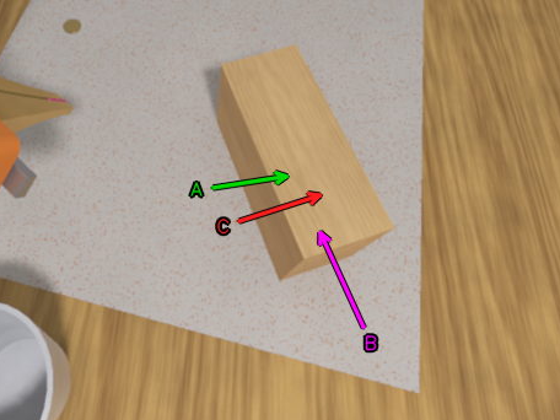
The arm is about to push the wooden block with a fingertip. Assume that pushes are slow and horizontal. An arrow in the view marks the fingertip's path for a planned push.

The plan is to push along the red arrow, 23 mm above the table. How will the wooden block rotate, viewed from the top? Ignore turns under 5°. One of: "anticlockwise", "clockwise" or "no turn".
anticlockwise

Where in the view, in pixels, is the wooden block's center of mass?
[287, 163]

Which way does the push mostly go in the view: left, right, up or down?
right

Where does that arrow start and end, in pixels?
From [239, 221] to [319, 195]
